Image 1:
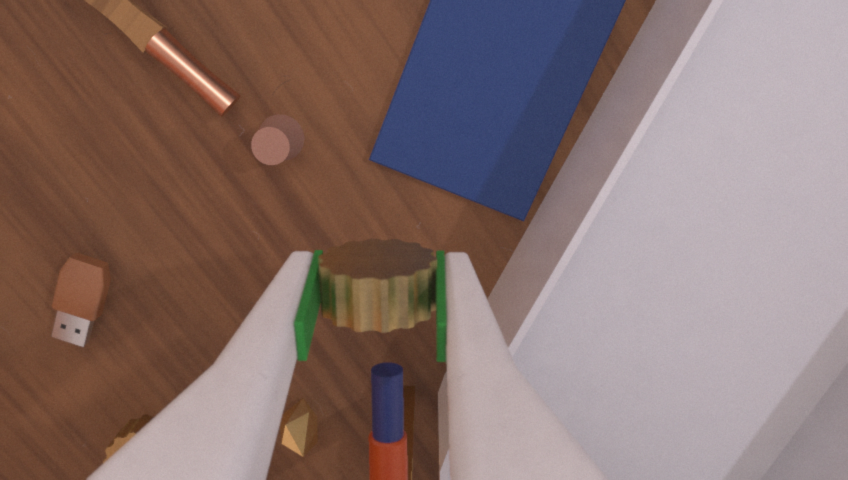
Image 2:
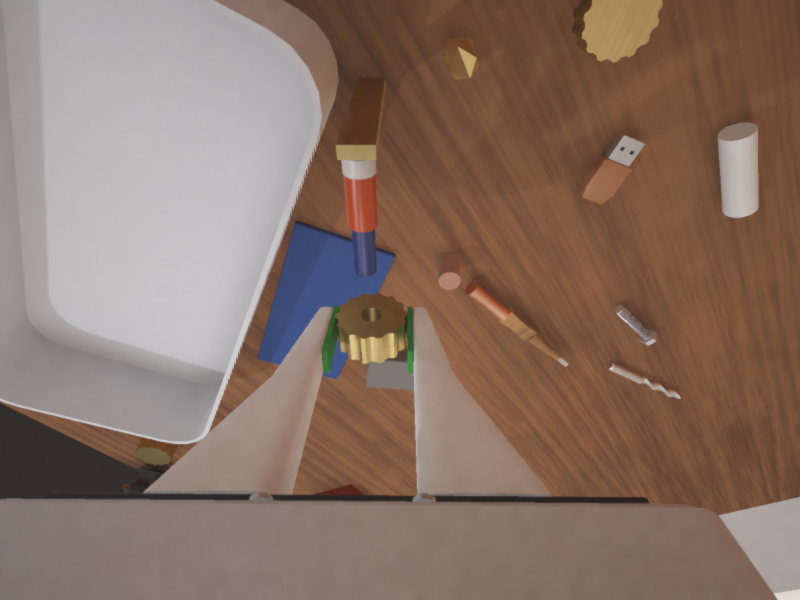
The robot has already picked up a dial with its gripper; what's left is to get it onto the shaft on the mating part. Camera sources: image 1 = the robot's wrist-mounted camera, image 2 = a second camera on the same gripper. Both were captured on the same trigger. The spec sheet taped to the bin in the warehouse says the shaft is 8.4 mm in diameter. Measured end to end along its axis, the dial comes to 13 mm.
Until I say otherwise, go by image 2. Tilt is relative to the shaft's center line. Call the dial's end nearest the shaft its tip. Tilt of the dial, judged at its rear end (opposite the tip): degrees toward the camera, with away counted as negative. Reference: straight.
2°

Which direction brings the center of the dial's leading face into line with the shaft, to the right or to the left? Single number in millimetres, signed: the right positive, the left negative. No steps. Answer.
-1.2

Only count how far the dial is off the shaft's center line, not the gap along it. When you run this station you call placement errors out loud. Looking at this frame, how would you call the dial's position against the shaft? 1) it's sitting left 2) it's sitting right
2

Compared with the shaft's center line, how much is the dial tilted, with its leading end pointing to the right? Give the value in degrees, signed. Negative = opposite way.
0

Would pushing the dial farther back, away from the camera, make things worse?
No

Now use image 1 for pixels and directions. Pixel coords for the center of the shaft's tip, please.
(387, 369)

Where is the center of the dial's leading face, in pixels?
(378, 306)

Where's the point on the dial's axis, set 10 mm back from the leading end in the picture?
(377, 269)

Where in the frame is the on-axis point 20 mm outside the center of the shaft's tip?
(386, 298)

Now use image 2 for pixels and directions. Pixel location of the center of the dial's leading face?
(371, 314)

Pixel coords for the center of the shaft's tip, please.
(365, 270)

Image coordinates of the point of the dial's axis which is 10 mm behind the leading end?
(372, 333)

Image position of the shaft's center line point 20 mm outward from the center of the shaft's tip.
(368, 310)

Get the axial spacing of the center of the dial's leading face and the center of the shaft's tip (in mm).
19.1 mm

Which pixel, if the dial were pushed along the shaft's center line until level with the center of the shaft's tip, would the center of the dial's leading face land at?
(369, 276)

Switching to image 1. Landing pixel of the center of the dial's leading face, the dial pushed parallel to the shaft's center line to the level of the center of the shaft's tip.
(380, 376)

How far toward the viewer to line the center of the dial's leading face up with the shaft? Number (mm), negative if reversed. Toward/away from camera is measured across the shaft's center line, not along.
-3.4

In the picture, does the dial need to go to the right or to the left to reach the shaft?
It needs to go to the right.

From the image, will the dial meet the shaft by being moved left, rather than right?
No
